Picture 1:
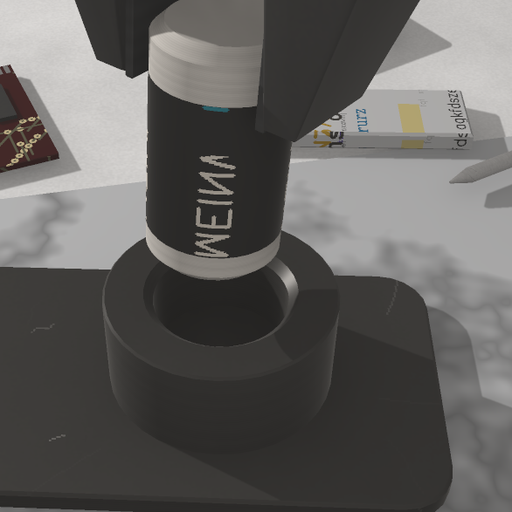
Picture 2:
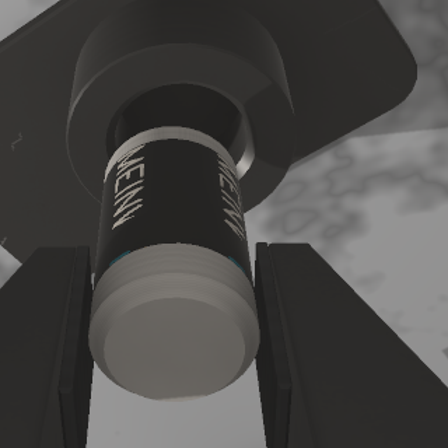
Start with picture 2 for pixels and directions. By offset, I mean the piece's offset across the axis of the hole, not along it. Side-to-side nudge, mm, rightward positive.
1.8 mm

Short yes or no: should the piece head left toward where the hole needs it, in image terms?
No

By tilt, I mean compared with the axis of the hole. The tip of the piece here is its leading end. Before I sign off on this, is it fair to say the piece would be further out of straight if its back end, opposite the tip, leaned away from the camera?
No

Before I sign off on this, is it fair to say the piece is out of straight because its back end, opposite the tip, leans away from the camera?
No
